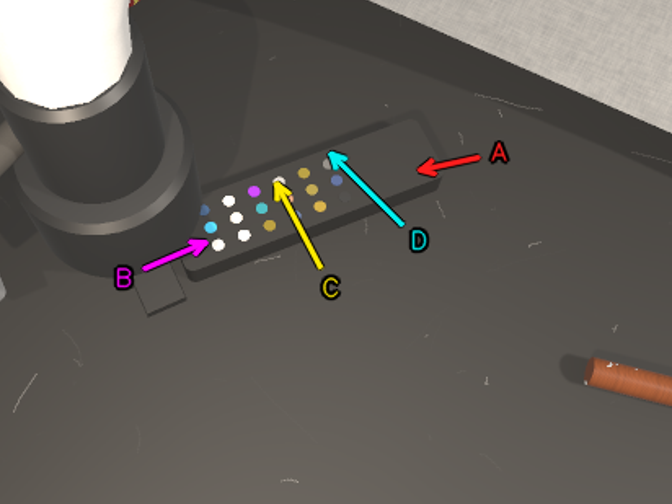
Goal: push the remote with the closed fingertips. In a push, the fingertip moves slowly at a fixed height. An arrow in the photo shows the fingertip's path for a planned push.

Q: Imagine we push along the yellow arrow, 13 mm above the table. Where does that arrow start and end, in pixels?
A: From (320, 267) to (276, 184)

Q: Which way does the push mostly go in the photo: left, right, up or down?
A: up

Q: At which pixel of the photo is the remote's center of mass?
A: (305, 198)

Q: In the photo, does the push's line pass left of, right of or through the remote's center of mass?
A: Left of it

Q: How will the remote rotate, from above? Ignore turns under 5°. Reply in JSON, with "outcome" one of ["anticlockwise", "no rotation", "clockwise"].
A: {"outcome": "clockwise"}
